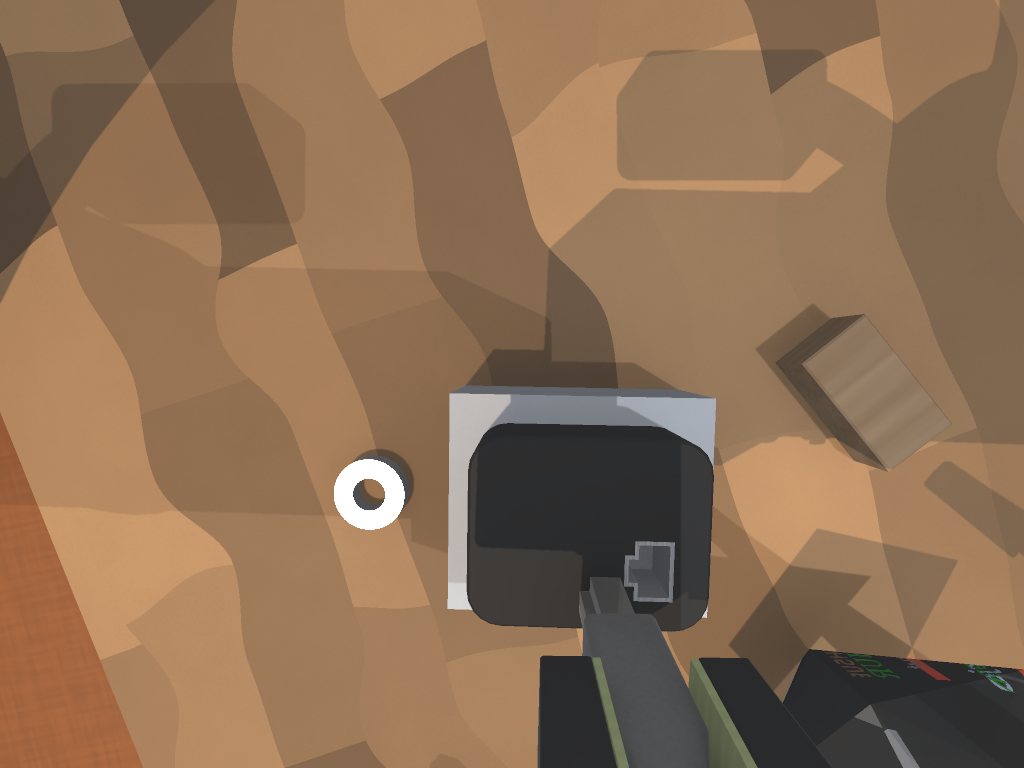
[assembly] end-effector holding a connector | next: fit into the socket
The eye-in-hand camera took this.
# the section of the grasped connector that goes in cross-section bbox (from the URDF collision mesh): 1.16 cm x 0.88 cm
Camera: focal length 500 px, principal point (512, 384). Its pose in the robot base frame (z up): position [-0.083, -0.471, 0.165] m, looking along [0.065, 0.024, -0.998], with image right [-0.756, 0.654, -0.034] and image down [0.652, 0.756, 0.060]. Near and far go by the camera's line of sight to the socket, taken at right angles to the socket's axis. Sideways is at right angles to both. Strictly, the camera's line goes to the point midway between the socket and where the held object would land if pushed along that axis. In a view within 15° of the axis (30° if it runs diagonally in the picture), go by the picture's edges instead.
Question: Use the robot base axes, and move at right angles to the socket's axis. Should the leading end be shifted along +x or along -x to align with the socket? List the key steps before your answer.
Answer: Move right ≈ 12.9 mm, along [-0.95, 0.30, 0.00]
Move farther from the camera ≈ -1.5 mm, along [0.30, 0.95, 0.00]
x: 12.9 × -0.95 + -1.5 × 0.3 = -12.7 mm
Final answer: -x
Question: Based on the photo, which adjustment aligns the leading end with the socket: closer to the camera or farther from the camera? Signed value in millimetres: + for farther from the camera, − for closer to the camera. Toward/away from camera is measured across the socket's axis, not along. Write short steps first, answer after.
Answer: Leading end at (603, 600), socket at (654, 571)
Gap along the axis ≈ 0.7 mm
Pushed straight in, it lands at (603, 599)
Its miss has a component of 6.7 px farther from the camera
Scale that way ≈ 4.37 px/mm
Offset = 6.7 / 4.37 = 1.5 mm
Final answer: -1.5
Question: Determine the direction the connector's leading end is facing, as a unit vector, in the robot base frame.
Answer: [-0.03, -0.09, -1.00]
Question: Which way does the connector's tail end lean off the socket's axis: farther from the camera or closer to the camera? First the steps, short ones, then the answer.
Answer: Leading end at (603, 600)
30 mm back along its center line: (637, 705)
If it were straight, that would be at (631, 691)
The difference has a component of 15.9 px farther from the camera
At about 5.92 px/mm, that's 15.9 / 5.92 = 2.7 mm
Its tail end leans asin(2.7 / 30) = 5° that way, so its leading end points closer to the camera
Final answer: Farther
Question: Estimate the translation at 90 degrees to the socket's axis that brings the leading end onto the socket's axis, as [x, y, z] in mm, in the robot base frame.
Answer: [-12.7, 2.4, 0.0]
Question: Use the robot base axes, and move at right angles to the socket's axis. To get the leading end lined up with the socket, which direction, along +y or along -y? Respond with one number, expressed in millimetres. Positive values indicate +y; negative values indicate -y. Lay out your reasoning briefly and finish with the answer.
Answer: Move right ≈ 12.9 mm, along [-0.95, 0.30, 0.00]
Move farther from the camera ≈ -1.5 mm, along [0.30, 0.95, 0.00]
y: 12.9 × 0.3 + -1.5 × 0.95 = 2.4 mm
Final answer: 2.4
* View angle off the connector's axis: 33°
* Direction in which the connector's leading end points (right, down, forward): [0.00, -0.14, 0.99]
